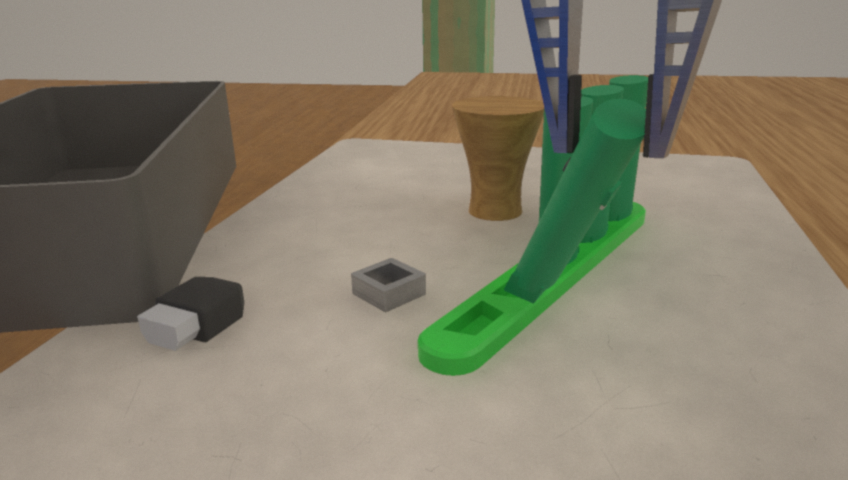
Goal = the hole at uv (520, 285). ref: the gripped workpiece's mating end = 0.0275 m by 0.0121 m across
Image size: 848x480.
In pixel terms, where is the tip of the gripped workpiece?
(532, 282)
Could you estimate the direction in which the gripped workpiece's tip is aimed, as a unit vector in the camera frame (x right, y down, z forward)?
[-0.25, 0.71, 0.66]
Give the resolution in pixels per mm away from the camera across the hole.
1.1
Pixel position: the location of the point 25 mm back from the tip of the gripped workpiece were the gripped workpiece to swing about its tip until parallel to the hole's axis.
(535, 223)
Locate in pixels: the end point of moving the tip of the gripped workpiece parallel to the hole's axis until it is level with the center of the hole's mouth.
(530, 303)
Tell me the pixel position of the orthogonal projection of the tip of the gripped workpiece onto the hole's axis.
(521, 265)
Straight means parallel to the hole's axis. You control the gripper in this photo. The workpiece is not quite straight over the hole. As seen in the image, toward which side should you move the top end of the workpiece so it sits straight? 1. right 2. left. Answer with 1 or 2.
2
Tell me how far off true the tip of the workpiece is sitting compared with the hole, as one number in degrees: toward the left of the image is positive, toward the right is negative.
19°
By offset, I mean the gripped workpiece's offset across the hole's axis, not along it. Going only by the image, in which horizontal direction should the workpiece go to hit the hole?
Leftward
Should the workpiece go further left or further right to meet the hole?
left
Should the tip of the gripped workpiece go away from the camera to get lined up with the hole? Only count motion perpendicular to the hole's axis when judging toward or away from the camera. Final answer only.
Yes
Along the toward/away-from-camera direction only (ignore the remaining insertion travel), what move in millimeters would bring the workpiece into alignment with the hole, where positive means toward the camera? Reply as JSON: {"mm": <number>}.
{"mm": -15.2}
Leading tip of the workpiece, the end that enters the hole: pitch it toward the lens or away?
Toward the lens
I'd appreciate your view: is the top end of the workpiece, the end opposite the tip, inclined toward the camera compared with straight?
Yes
